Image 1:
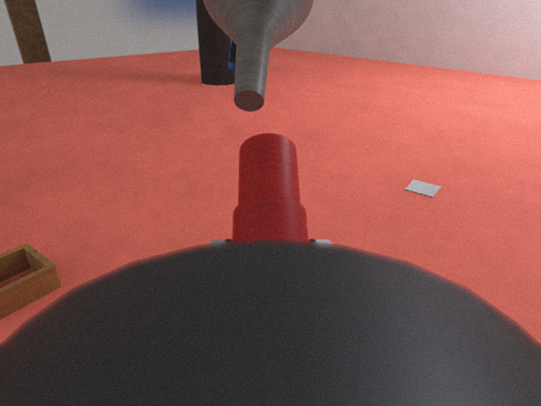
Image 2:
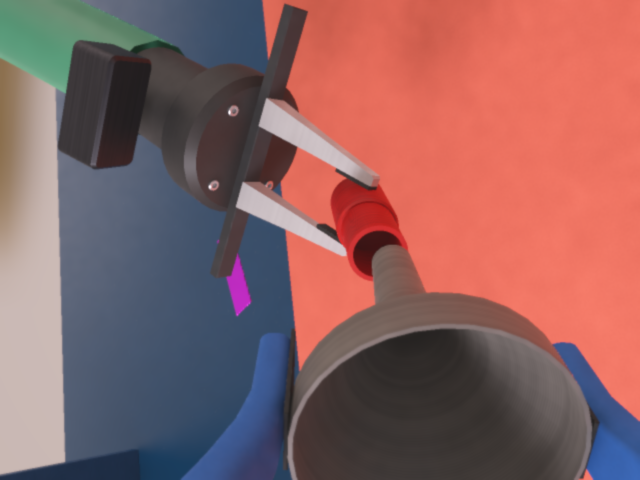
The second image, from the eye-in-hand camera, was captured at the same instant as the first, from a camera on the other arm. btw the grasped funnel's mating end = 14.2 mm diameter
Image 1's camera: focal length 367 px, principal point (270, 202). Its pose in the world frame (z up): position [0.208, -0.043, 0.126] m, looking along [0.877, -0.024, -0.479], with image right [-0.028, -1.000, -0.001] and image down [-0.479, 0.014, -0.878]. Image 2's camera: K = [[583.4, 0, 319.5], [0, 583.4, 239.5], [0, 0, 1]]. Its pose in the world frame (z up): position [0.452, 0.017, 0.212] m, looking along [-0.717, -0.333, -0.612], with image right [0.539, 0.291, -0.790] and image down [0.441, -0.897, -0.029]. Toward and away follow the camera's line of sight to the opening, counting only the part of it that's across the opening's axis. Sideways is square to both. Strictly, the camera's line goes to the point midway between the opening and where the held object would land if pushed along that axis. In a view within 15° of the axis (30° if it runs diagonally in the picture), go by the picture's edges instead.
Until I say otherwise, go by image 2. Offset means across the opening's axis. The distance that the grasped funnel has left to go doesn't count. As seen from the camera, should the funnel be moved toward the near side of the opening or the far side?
far
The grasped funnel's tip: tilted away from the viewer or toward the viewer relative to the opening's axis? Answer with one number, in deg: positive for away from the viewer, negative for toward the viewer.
-1
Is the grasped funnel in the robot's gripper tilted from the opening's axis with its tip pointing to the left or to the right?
Right
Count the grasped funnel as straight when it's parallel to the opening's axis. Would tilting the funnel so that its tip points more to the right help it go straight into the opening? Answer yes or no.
no
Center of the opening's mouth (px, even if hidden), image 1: (267, 152)
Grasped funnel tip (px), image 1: (249, 101)
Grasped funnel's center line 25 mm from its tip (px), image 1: (252, 54)
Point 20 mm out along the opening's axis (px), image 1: (266, 110)
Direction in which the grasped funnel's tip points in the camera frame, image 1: [-0.04, 0.88, -0.47]
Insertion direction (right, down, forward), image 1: [0.02, 0.86, -0.51]
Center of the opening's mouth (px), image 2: (378, 254)
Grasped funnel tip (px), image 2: (391, 262)
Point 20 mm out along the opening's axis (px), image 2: (388, 280)
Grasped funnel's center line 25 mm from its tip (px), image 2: (402, 307)
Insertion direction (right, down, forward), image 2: [-0.06, -0.36, 0.93]
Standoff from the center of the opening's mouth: 23 mm
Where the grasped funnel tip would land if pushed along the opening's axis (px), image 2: (379, 234)
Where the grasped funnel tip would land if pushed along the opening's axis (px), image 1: (248, 149)
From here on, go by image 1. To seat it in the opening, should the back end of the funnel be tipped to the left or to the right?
left
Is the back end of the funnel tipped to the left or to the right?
right
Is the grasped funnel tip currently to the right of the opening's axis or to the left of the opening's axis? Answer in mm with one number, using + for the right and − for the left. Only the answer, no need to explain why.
-7
